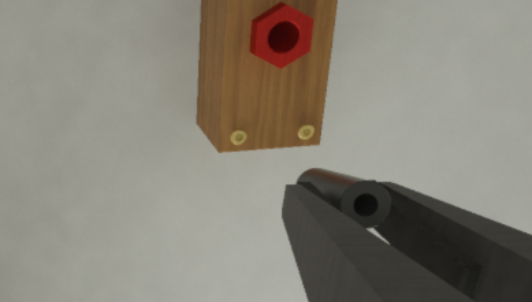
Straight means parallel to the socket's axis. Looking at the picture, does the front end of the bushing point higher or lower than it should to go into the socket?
lower

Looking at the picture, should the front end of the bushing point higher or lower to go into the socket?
higher

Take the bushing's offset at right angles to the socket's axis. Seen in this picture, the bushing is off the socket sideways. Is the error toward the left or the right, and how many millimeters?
Toward the left, 17 mm

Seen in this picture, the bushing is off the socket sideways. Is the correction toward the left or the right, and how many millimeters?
Toward the right, 17 mm

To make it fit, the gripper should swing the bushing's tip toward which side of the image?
Left

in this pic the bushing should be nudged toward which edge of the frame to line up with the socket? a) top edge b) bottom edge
a
